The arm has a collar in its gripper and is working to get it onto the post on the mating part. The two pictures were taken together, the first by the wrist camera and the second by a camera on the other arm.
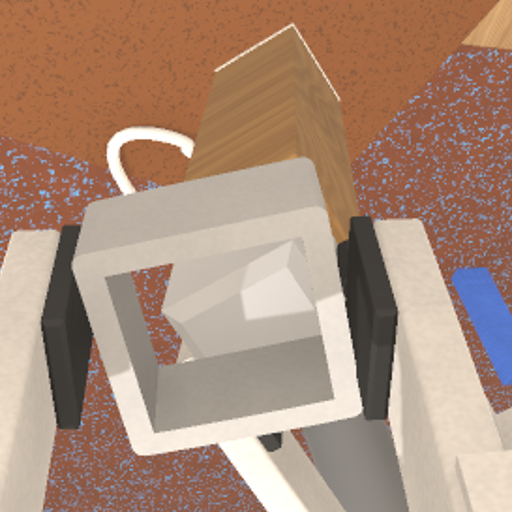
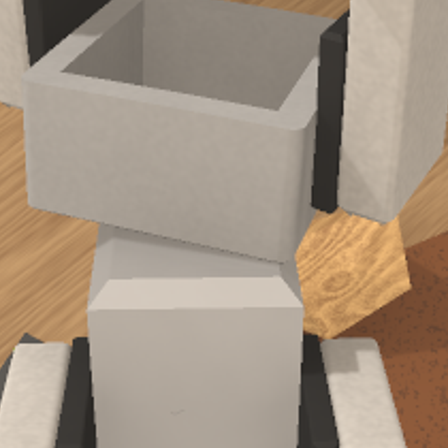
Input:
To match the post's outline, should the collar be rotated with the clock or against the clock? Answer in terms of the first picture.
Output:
against

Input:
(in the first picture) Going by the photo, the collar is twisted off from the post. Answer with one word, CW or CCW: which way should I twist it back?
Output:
CCW

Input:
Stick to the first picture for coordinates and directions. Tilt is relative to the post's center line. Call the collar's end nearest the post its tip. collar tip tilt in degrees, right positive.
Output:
-5.0

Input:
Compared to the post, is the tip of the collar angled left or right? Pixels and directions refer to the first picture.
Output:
Left.

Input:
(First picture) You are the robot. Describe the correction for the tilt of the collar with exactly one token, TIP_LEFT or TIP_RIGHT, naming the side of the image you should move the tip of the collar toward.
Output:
TIP_RIGHT

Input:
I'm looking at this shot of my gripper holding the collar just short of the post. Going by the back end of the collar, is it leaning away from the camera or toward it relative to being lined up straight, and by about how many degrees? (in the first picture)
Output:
Away from the camera, 2.2°

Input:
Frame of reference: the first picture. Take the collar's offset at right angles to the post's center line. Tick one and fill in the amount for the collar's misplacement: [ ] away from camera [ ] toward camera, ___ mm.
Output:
Toward camera, 9.2 mm

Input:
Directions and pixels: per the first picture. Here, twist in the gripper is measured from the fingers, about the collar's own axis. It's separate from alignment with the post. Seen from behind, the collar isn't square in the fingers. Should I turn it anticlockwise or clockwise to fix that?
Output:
clockwise

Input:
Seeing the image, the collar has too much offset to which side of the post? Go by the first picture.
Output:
The left
